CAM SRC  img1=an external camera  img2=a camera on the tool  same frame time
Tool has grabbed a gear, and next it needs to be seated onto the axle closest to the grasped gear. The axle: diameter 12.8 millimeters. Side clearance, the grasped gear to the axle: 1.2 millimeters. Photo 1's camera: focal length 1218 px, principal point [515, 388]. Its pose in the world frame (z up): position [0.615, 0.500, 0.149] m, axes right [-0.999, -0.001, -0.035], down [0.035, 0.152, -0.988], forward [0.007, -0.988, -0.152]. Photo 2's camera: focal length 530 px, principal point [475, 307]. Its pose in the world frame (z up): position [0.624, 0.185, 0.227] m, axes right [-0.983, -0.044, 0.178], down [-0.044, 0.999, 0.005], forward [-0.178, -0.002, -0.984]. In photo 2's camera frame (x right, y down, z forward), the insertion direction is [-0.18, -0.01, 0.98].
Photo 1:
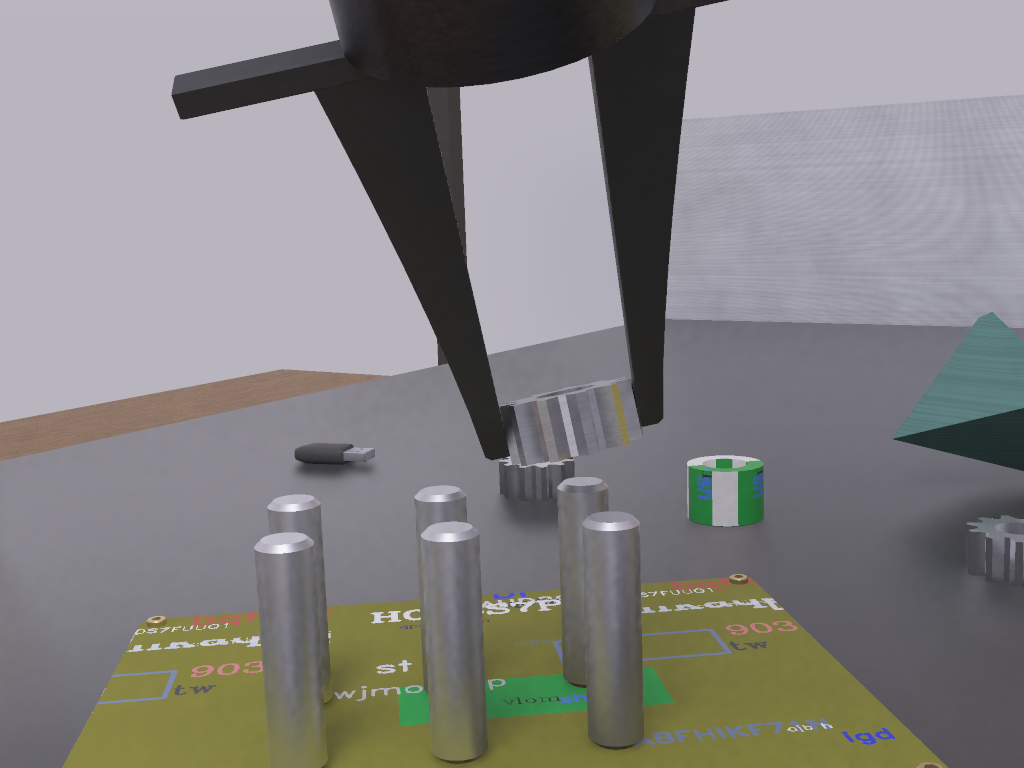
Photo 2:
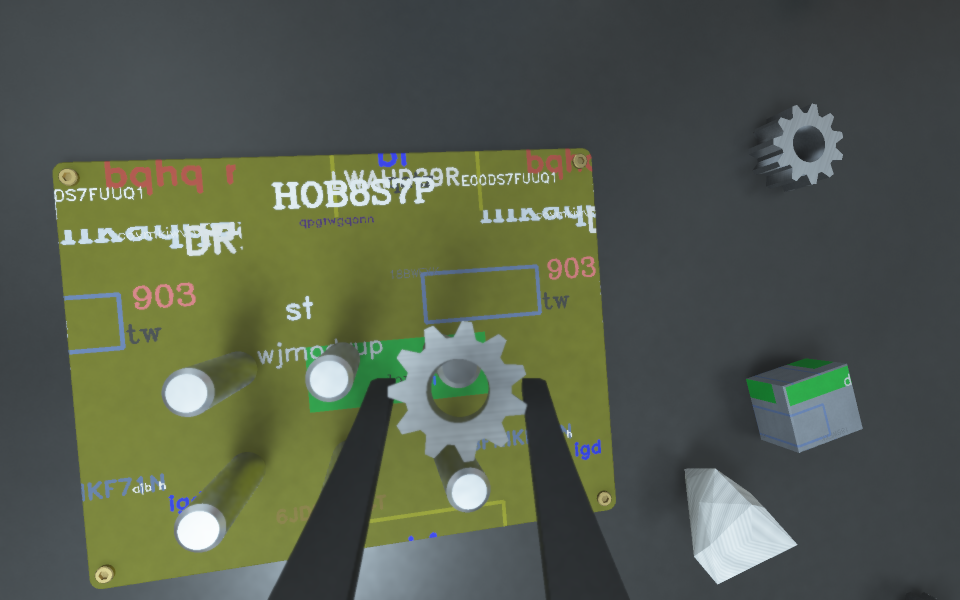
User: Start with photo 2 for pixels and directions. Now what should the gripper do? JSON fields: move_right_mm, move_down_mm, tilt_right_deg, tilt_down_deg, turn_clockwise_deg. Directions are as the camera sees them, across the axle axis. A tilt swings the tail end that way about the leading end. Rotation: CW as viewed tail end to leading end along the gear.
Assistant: {"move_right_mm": 1.4, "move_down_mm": -4.7, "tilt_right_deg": 10, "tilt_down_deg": 6, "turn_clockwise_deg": 0}
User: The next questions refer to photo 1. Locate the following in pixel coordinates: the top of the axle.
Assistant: [582, 481]
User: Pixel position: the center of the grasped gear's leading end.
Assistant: [577, 449]
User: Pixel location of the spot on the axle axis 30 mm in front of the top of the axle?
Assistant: [579, 362]
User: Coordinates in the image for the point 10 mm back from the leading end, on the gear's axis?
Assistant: [569, 410]
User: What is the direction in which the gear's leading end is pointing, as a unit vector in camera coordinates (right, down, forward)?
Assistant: [0.22, 0.98, 0.05]
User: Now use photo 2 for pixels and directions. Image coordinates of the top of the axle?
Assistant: [459, 366]
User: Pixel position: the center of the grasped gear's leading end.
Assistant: [459, 387]
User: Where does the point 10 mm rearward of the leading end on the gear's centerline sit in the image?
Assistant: [458, 389]
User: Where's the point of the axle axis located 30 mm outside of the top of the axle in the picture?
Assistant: [479, 381]
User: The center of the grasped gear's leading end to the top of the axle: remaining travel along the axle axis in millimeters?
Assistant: 9.0 mm
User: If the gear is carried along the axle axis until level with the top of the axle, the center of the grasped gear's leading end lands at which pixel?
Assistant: [455, 382]
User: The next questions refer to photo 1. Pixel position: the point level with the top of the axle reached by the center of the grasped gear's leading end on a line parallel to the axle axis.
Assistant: [578, 485]
